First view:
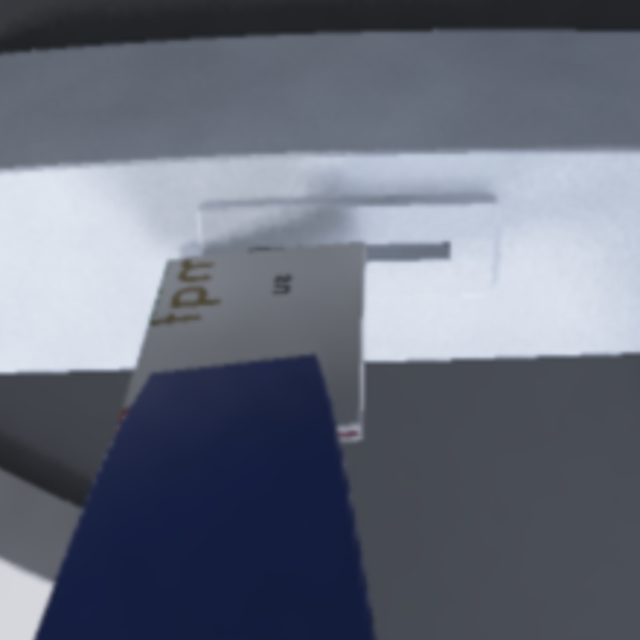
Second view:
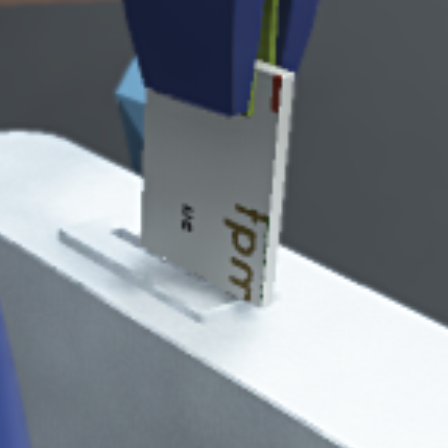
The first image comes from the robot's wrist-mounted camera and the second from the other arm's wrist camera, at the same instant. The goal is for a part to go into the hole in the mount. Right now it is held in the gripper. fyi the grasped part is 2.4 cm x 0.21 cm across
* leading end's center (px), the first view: [266, 256]
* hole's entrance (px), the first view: [349, 254]
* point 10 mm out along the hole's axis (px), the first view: [352, 303]
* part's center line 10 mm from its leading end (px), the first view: [257, 305]
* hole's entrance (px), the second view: [164, 256]
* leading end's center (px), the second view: [203, 275]
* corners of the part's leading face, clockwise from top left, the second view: [139, 246], [150, 242], [272, 305], [261, 310]
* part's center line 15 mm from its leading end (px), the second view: [210, 173]
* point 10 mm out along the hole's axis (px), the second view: [165, 190]
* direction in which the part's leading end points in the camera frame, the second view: [0.02, 0.83, 0.56]
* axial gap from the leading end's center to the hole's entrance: 1 mm
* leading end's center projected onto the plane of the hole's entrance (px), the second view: [203, 281]
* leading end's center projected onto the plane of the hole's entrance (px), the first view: [266, 252]

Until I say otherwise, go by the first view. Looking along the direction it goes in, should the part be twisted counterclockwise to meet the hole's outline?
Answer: No.

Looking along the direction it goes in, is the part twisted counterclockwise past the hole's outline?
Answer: Yes.

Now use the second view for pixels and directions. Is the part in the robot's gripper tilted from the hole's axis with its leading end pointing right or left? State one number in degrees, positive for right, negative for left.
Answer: -2

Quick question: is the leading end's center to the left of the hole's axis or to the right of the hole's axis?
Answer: right

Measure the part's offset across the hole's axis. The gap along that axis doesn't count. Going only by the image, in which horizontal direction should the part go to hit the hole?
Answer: Leftward
